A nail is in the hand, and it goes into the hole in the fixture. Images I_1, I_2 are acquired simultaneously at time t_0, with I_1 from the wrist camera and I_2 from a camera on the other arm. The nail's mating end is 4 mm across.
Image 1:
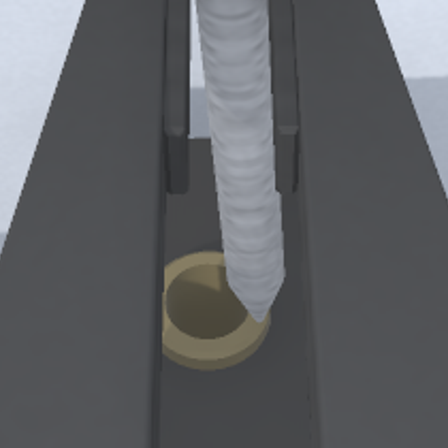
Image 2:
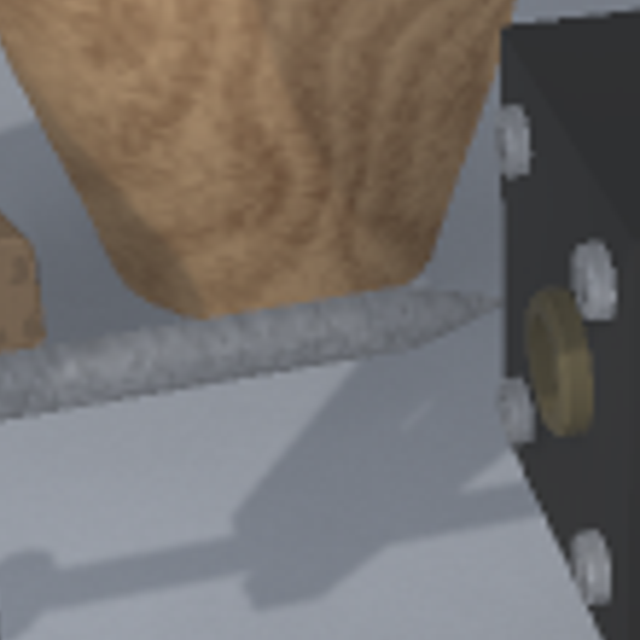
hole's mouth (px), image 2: (543,364)
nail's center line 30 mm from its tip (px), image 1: (235,42)
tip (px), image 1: (259,319)
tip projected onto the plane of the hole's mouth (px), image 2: (528,297)
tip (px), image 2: (500,301)
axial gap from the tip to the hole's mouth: 1.8 mm
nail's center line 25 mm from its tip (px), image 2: (98,370)

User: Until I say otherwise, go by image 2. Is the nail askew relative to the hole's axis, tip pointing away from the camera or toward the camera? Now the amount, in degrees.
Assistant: away, 3 degrees

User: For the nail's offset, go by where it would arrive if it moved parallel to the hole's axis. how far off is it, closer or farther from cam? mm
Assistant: farther, 1.6 mm

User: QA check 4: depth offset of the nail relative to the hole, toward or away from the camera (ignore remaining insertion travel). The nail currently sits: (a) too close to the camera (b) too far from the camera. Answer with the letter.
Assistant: b

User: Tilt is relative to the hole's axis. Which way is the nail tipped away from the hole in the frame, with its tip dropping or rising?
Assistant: rising

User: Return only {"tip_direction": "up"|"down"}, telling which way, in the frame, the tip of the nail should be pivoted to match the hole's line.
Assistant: {"tip_direction": "down"}
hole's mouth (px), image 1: (207,300)
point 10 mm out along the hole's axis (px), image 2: (384,388)
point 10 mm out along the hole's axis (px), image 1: (205,223)

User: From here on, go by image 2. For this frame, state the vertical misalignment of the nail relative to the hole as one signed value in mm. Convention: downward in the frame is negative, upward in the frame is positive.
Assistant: +4.2 mm

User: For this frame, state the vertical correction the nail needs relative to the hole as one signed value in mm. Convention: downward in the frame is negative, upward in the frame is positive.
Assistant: -4.2 mm
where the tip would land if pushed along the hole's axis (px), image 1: (259,331)
